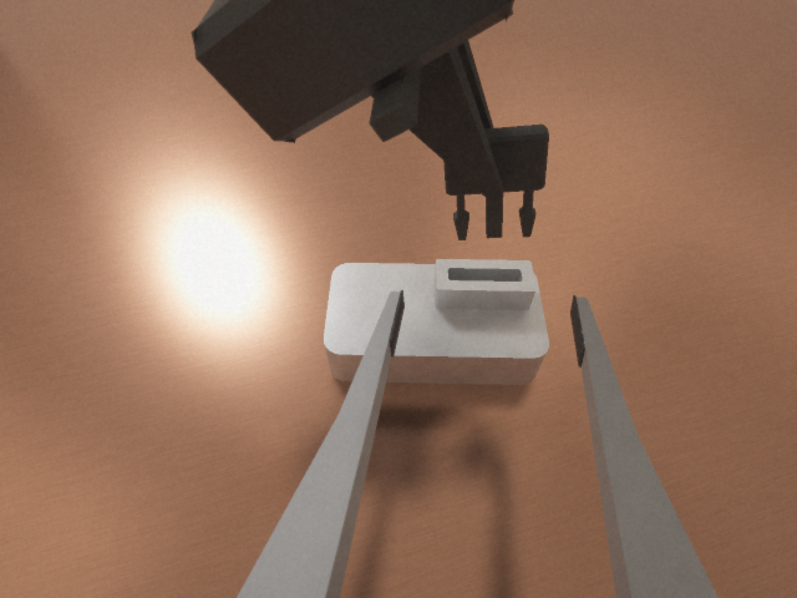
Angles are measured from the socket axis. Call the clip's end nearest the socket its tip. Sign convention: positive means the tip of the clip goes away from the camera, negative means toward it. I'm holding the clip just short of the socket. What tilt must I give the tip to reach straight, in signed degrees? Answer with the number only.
8

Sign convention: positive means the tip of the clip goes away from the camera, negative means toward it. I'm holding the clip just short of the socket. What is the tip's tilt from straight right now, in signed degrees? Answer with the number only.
-8

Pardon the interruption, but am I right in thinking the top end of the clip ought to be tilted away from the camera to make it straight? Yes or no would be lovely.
No

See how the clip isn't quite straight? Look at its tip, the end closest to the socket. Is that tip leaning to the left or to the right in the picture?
Right

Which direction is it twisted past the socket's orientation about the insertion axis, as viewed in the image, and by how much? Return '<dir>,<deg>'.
clockwise,3
